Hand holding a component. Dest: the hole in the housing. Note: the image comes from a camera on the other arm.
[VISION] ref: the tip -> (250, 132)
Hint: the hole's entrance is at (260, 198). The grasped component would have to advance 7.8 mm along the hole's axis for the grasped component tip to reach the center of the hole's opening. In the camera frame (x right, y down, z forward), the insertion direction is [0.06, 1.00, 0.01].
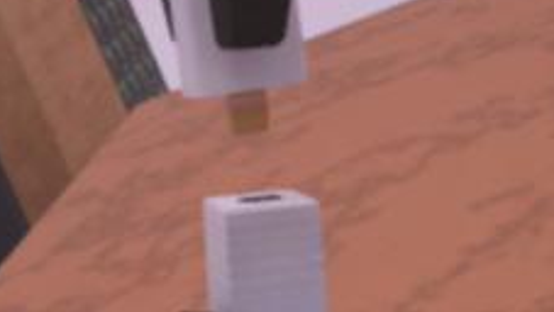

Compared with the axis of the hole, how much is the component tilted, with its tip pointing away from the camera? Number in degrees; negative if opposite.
0
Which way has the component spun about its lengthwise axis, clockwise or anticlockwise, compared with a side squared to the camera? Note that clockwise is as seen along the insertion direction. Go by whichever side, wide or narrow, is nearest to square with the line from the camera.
anticlockwise
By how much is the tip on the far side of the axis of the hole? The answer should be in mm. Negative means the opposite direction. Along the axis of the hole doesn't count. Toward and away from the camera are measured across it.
1.4
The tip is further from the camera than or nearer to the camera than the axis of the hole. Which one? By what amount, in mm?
1.4 mm further
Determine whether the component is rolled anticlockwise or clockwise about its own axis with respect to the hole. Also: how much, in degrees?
2° clockwise
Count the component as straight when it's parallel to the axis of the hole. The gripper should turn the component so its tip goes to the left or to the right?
So the tip goes to the left.
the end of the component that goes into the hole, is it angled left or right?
right
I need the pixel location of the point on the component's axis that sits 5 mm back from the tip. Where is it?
(245, 90)
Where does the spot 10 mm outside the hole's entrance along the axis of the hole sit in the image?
(255, 114)
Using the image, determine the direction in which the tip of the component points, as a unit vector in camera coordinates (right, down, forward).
[0.13, 0.99, 0.02]
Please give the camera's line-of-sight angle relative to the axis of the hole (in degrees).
80
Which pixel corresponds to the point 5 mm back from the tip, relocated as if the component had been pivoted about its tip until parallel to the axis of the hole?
(248, 90)
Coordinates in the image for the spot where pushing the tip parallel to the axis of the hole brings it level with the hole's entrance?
(254, 197)
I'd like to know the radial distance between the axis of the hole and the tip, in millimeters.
1.5
